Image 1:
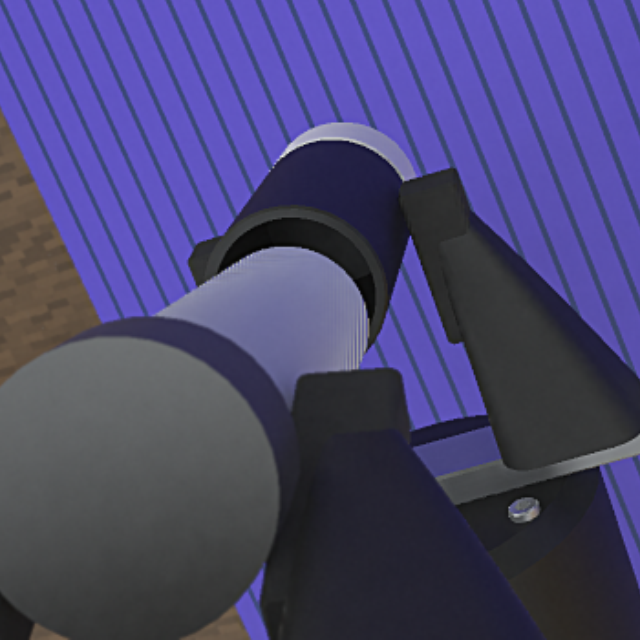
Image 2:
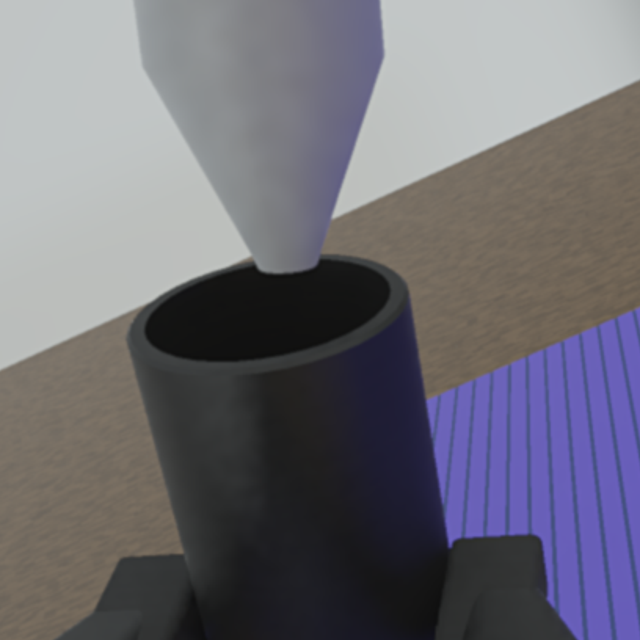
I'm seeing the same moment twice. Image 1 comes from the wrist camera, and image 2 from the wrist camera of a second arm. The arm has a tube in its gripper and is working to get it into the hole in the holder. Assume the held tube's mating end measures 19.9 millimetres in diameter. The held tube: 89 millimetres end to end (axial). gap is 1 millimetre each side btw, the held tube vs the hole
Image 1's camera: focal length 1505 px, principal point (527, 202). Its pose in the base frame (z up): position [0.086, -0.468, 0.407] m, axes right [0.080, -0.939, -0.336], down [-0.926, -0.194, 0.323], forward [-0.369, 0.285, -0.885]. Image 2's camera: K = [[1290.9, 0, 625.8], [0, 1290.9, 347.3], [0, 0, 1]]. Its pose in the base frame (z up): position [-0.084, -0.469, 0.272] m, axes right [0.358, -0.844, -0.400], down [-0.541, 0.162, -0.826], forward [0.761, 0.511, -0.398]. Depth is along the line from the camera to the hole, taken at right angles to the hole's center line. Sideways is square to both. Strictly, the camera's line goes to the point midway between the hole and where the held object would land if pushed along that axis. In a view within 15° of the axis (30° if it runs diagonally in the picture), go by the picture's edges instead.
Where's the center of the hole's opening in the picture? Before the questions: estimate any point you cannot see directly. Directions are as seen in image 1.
(295, 295)
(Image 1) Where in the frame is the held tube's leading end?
(310, 304)
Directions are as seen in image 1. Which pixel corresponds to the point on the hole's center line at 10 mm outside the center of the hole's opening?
(283, 319)
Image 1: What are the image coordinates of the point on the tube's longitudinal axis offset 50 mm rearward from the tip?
(230, 384)
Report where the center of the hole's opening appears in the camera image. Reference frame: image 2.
(269, 306)
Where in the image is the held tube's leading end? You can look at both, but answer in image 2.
(288, 265)
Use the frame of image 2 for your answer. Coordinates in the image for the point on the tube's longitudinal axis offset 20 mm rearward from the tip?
(263, 35)
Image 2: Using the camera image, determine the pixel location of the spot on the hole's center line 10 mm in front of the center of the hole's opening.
(247, 202)
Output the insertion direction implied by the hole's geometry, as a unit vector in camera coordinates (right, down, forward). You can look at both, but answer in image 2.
[0.07, 0.89, 0.45]
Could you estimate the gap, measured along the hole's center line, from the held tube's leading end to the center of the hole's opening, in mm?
4.1 mm
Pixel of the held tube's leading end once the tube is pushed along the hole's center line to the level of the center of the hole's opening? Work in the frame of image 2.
(296, 307)
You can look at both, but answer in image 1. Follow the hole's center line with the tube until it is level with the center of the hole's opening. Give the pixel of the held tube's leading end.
(315, 294)
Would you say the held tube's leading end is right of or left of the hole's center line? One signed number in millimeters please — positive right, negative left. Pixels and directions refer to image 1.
2.4
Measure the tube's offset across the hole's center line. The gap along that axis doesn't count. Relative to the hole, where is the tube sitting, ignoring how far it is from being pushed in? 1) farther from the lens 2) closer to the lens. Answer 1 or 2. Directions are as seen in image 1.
2
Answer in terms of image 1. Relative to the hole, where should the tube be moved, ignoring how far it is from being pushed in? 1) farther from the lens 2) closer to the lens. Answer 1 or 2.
1
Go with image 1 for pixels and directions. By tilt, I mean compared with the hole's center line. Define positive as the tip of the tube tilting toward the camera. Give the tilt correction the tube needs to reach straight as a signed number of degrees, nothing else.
9
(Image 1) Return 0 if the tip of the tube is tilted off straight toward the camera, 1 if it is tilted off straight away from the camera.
1
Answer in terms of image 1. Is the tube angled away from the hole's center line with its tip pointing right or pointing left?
right
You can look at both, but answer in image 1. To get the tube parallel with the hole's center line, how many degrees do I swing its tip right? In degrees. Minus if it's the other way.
-5
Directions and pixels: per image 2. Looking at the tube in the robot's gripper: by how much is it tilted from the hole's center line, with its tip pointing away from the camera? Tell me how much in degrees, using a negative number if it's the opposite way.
-8
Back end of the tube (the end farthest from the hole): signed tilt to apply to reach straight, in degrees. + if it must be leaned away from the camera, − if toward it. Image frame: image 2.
-8°
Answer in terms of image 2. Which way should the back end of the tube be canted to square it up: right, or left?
It should be canted left.
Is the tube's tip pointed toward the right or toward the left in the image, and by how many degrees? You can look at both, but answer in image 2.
Toward the left, 5°
